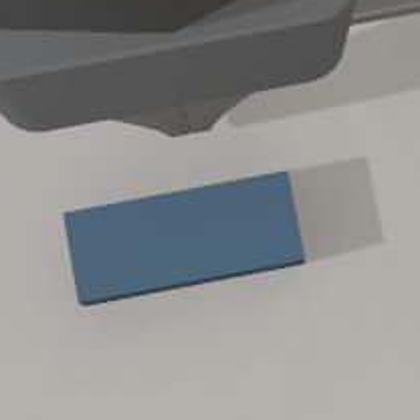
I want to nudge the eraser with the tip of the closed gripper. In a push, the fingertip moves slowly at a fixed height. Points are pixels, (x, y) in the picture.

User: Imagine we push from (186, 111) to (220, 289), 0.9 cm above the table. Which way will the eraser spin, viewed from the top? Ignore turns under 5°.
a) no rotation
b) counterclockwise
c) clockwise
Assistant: c
